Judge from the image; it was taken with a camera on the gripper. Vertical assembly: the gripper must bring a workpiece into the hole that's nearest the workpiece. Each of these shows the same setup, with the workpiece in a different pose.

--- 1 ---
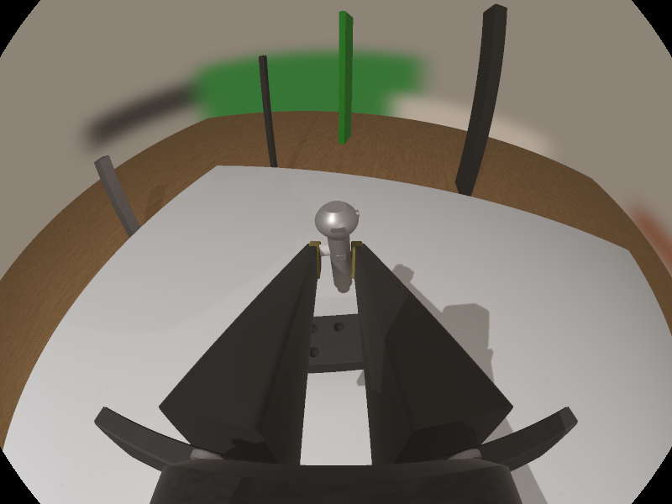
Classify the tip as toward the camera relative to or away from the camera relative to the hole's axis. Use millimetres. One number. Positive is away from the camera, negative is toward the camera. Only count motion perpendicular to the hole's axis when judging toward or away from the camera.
-3

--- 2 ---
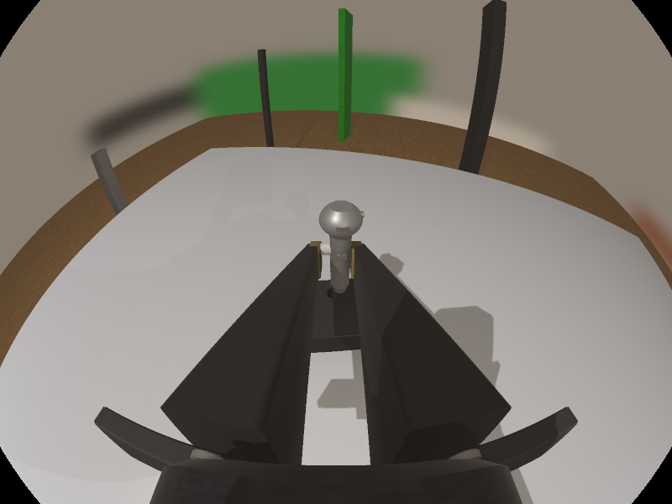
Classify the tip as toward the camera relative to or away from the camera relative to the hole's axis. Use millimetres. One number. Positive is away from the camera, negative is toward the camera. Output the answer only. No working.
-1

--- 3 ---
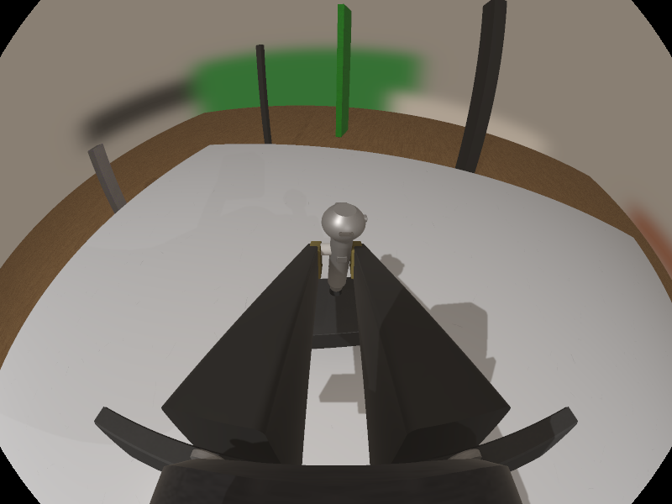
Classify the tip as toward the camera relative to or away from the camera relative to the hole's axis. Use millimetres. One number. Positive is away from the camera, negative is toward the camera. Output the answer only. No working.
-4

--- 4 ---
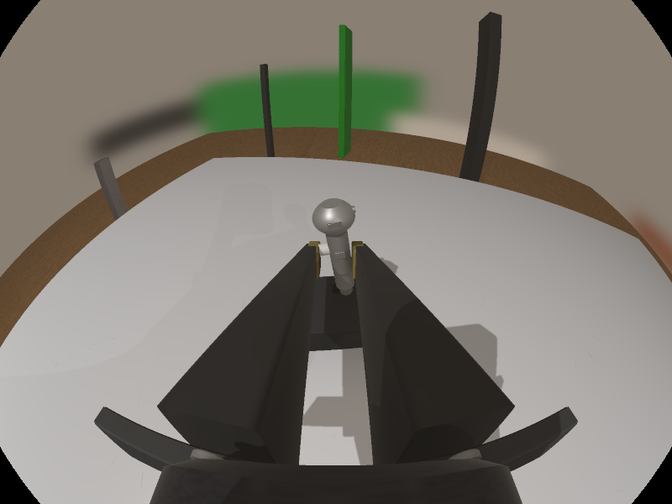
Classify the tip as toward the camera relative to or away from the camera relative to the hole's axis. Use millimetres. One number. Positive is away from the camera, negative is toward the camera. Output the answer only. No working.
-3

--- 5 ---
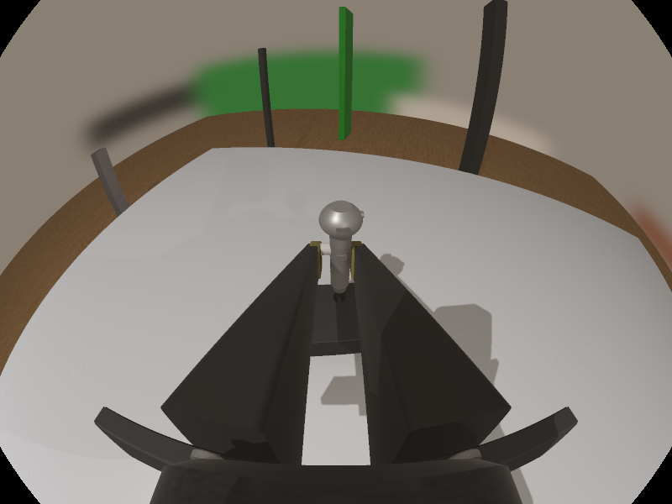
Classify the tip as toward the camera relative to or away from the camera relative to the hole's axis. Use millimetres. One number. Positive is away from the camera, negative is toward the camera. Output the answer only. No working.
0

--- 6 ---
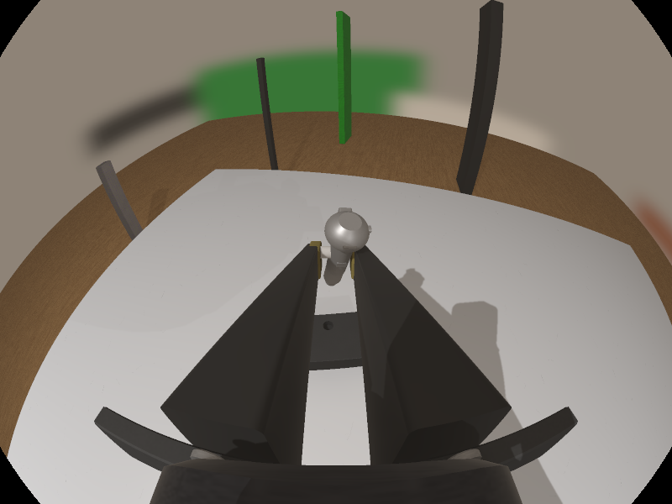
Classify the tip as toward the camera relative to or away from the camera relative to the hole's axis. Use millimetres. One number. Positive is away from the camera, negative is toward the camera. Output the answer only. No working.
-1

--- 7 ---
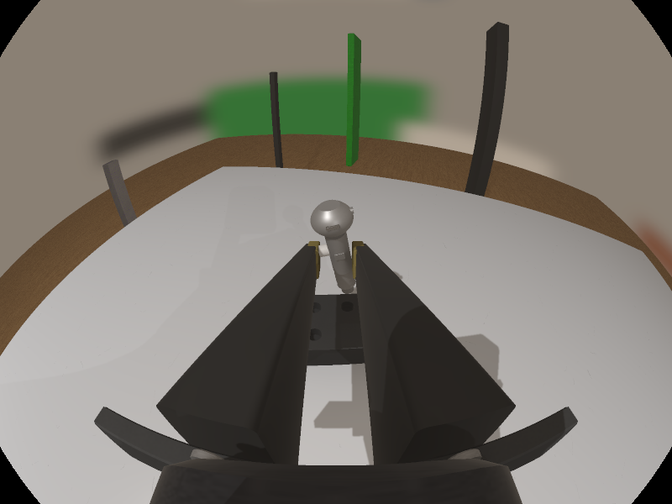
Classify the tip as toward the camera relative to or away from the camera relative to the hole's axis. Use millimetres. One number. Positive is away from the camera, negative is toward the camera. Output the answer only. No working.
2
